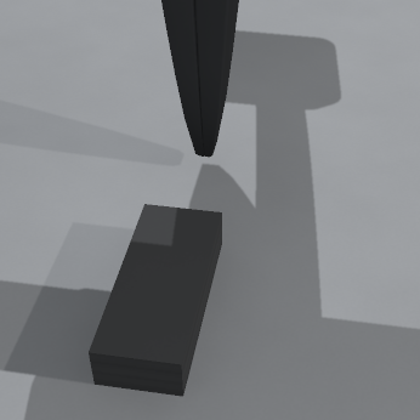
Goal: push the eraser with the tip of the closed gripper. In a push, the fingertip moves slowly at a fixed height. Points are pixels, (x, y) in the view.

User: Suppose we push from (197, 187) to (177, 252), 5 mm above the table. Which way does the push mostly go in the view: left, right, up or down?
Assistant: down

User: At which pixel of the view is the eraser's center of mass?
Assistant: (162, 292)

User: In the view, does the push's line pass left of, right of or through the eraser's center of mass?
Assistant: Through it

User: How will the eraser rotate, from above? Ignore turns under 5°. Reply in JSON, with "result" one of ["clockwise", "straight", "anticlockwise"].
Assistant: {"result": "straight"}
